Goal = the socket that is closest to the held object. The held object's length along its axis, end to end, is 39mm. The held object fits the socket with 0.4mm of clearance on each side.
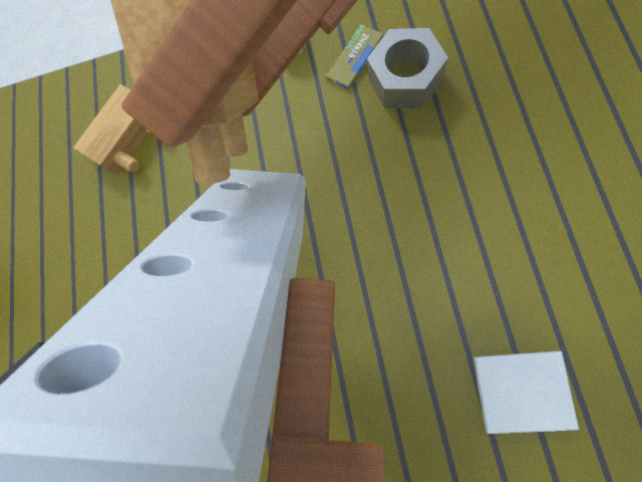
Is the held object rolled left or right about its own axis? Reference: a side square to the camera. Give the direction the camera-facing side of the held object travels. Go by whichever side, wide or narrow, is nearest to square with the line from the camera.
left
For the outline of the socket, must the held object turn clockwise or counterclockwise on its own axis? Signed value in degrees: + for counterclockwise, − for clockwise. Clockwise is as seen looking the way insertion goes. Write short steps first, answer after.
Across its leading end, its midline runs from (211, 166) to (240, 163)
Matched to the socket, that would run from (211, 166) to (240, 164)
So it's rolled about 2° counterclockwise
So: -2
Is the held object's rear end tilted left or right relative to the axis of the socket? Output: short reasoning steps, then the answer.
Leading end at (225, 165)
10 mm back along its center line: (218, 129)
If it were straight, that would be at (224, 129)
The difference has a component of 6.3 px left
At about 3.79 px/mm, that's 6.3 / 3.79 = 1.7 mm
Its rear end leans asin(1.7 / 10) = 10° that way, so its leading end points right
So: left
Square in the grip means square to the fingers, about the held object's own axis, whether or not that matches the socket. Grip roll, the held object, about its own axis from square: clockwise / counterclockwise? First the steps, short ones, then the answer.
Across its leading end, its midline runs from (211, 166) to (240, 163)
Square in the fingers, that would run from (211, 166) to (240, 164)
So it's rolled about 2° counterclockwise
So: counterclockwise
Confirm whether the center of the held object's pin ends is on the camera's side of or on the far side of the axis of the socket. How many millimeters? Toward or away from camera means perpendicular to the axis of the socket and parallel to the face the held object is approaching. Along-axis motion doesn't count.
camera's side, 4.3 mm
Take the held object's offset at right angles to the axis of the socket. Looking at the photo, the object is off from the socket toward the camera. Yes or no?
Yes
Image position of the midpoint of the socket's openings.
(223, 198)
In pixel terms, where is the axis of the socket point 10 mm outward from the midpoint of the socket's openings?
(222, 165)
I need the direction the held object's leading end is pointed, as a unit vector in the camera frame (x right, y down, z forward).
[0.10, 0.90, 0.41]
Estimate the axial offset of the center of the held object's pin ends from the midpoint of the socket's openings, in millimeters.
11.1 mm
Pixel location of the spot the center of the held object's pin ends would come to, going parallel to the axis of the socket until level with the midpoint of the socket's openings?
(226, 203)
